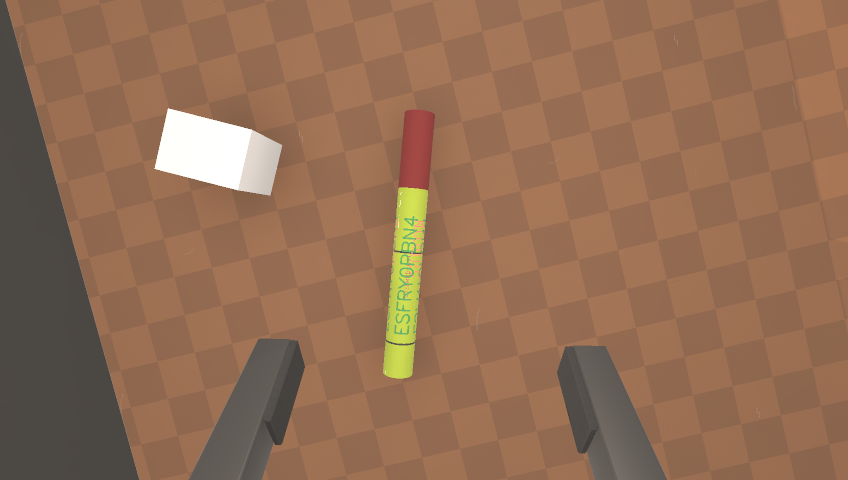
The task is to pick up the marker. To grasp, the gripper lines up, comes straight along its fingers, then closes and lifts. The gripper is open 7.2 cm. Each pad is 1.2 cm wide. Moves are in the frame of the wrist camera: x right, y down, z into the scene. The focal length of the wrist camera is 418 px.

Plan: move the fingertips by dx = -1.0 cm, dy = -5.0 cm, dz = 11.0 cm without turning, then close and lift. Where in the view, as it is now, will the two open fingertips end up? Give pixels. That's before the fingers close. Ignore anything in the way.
[343, 206] and [476, 208]

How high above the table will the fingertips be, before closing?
0.6 cm

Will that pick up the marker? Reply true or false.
true

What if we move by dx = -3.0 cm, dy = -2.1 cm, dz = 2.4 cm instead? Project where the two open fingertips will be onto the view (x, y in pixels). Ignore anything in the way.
[234, 271] and [448, 275]

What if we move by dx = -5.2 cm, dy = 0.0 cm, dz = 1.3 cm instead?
[146, 341] and [377, 347]

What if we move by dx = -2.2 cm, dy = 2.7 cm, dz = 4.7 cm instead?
[280, 388] and [464, 393]
